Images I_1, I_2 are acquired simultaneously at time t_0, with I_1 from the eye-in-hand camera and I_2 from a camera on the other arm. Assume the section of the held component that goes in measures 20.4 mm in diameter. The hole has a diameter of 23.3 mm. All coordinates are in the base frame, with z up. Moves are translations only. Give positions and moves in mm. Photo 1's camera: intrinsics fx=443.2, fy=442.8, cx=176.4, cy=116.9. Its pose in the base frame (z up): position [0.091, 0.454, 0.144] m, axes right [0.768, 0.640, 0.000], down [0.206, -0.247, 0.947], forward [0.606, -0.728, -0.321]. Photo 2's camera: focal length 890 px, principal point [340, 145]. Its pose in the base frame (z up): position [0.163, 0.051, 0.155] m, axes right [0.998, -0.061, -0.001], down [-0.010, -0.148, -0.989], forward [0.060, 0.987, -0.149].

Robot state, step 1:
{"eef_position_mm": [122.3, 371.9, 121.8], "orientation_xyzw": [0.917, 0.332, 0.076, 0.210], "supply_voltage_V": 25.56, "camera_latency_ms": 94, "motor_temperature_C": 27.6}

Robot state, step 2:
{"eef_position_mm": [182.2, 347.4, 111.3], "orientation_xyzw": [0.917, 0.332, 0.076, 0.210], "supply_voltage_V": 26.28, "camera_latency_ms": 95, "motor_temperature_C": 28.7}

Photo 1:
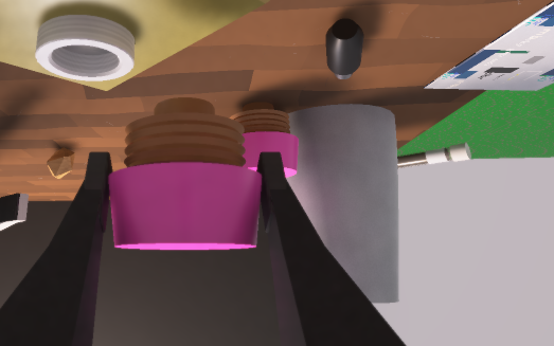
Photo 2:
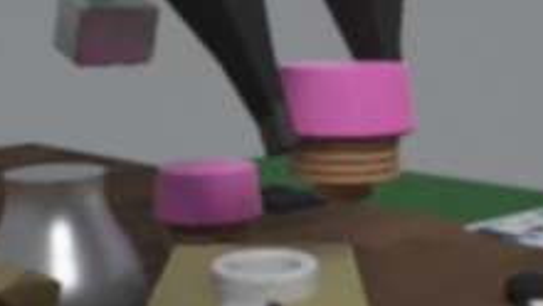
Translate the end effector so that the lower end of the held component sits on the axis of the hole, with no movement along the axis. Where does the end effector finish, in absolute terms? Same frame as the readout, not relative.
[155.7, 325.9, 111.3]

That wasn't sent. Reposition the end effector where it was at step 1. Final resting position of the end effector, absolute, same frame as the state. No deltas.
[122.3, 371.9, 121.8]

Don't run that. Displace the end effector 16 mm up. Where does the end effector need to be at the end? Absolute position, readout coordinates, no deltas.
[182.2, 347.4, 127.3]
